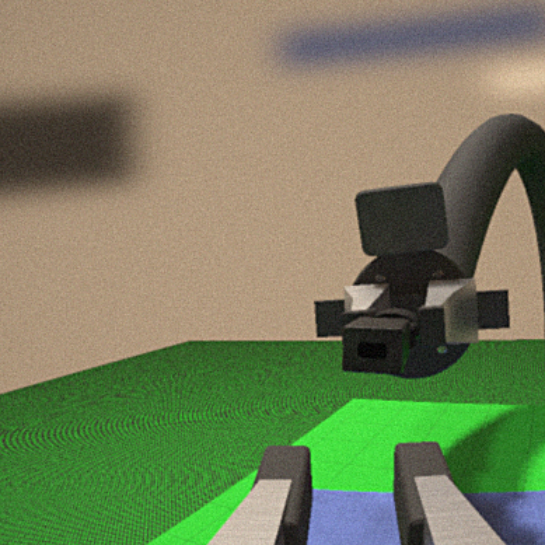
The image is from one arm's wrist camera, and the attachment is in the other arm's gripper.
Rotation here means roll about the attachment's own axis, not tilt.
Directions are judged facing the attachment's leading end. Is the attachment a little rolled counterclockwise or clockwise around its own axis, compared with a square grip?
Clockwise

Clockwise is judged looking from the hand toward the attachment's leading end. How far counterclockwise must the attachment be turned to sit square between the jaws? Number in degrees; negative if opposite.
-5
